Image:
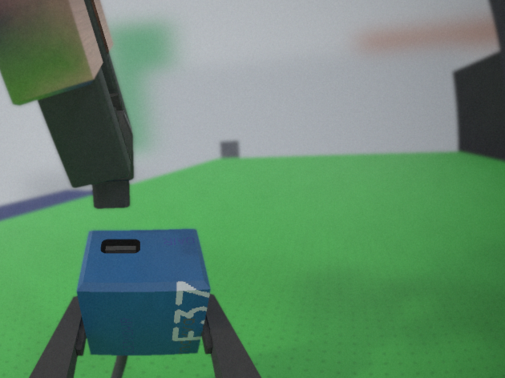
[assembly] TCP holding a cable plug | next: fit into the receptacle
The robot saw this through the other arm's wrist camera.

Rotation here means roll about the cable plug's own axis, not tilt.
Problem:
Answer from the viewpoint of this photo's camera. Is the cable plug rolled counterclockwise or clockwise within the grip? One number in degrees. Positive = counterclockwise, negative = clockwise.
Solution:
+4
